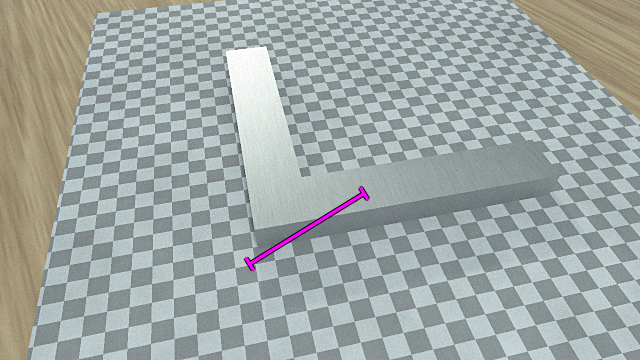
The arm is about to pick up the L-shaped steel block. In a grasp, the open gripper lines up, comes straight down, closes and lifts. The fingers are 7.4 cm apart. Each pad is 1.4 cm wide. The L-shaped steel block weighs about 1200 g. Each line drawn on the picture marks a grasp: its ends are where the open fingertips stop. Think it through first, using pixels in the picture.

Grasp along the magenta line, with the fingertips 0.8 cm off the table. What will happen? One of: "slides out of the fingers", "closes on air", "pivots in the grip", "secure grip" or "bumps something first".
Open fingertips: [249, 263] and [364, 193]
Way in: a finger hits the L-shaped steel block at [367, 170].
Answer: bumps something first
